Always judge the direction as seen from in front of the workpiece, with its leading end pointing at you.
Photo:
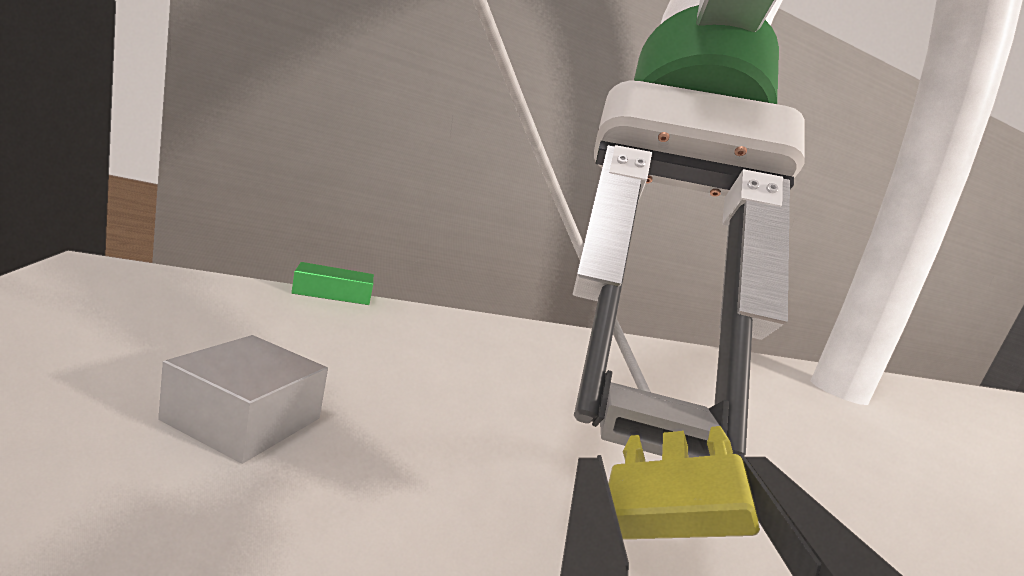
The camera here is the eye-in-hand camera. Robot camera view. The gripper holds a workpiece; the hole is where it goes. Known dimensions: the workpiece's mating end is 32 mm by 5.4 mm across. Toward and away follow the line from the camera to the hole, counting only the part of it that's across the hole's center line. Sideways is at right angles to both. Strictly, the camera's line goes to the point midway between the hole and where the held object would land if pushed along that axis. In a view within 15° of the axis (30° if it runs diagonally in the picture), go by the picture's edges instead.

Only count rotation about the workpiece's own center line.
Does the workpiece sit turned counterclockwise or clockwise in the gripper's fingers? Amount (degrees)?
Clockwise, 16.2°
